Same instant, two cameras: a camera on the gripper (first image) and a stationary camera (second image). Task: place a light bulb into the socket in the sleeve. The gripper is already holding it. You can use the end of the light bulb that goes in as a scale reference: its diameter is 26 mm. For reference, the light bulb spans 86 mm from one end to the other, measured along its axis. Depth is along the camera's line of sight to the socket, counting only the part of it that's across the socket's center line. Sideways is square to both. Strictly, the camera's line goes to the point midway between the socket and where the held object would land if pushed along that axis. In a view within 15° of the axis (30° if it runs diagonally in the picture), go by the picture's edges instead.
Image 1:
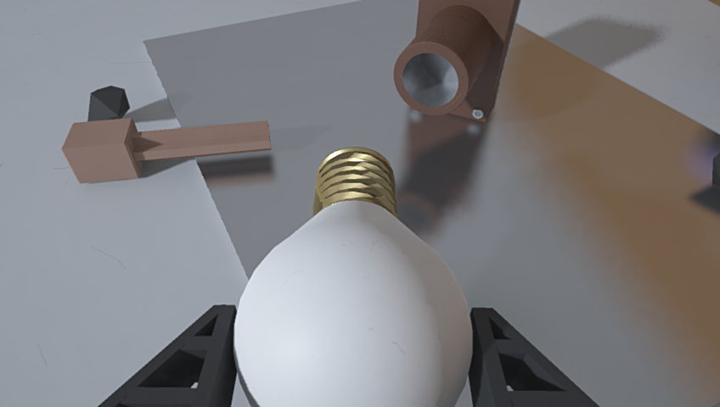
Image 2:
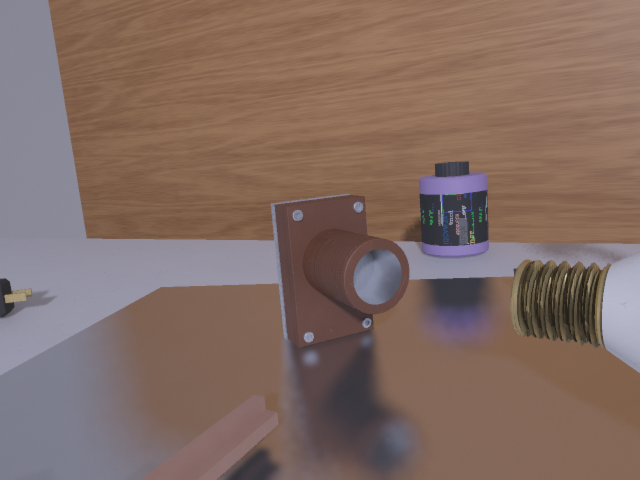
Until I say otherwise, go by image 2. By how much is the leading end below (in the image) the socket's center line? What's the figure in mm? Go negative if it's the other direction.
-9.1

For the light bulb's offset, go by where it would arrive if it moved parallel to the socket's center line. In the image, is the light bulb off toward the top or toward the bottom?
Top

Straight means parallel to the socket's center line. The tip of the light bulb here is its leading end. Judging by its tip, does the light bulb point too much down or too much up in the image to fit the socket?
down

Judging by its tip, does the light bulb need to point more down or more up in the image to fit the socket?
up

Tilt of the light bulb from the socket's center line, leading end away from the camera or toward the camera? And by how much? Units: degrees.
toward, 22.7 degrees

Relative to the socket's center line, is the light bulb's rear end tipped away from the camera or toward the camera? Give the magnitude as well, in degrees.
away, 22.7 degrees

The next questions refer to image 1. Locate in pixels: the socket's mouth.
(429, 80)

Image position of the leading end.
(355, 175)

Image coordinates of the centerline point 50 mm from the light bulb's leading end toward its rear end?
(353, 302)

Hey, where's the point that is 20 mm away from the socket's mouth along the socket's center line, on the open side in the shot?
(415, 101)

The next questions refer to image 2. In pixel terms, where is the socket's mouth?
(378, 276)

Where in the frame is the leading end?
(522, 297)

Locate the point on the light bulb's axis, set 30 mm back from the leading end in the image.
(627, 308)

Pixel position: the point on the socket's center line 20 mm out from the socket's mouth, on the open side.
(402, 284)

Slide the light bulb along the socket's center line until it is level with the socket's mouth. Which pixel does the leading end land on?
(381, 258)

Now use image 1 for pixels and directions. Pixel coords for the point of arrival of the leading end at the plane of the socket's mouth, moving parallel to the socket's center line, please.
(437, 64)
